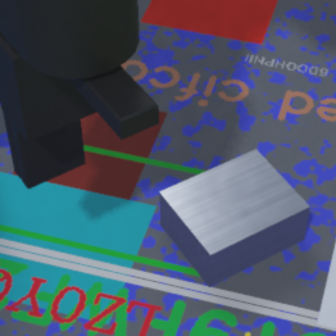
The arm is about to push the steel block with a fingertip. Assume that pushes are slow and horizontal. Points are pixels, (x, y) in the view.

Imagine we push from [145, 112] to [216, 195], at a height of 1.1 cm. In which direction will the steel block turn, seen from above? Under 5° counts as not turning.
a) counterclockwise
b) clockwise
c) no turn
c
